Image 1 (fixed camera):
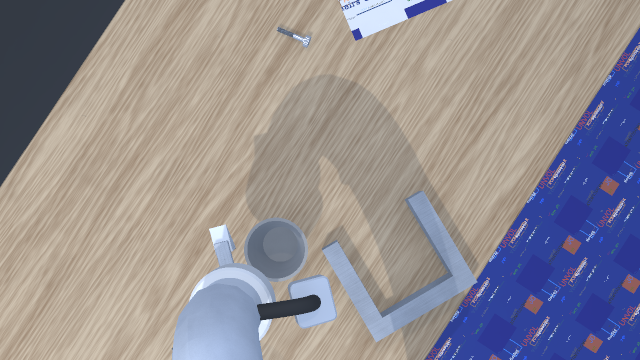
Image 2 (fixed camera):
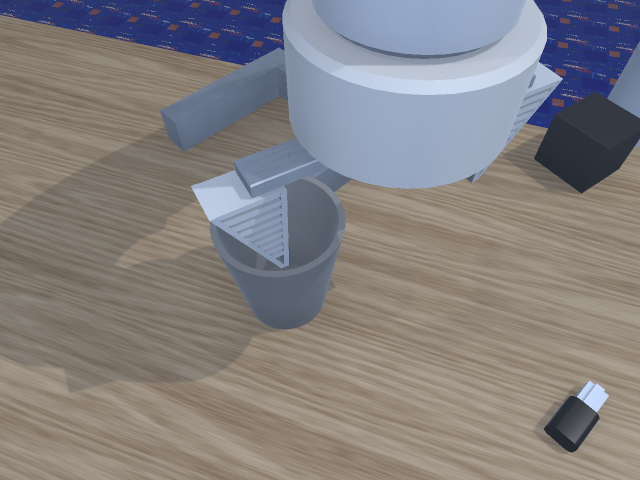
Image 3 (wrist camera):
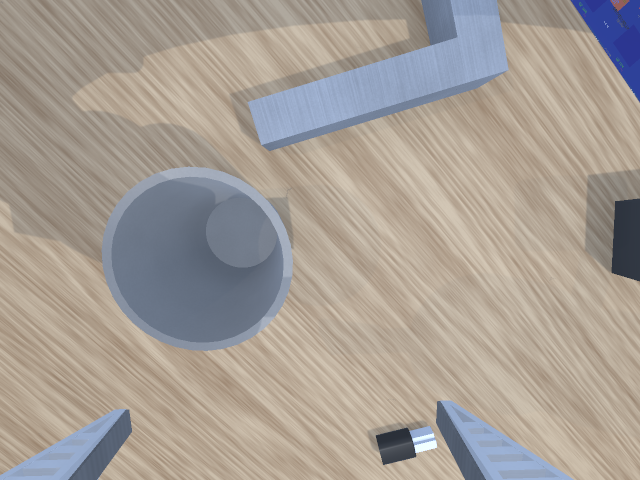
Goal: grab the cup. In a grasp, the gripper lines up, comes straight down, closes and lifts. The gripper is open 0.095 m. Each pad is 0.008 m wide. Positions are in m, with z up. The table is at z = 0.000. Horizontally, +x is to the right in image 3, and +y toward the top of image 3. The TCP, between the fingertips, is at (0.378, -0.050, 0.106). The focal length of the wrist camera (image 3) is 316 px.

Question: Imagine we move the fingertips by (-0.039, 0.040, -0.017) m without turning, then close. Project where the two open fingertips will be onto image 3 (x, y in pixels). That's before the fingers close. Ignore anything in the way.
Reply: (32, 280) and (313, 274)

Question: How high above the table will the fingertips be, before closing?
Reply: 0.088 m

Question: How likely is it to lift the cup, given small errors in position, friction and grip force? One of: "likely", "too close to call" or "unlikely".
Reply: unlikely

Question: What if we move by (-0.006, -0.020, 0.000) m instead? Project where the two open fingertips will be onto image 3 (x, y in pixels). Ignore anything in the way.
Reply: (119, 475) and (415, 466)

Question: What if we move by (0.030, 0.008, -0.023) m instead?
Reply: (243, 356) and (493, 350)

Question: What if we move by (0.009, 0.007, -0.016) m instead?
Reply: (178, 368) and (444, 362)

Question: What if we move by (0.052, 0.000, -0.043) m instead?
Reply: (303, 346) and (513, 342)

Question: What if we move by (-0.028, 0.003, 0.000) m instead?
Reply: (36, 412) and (346, 404)
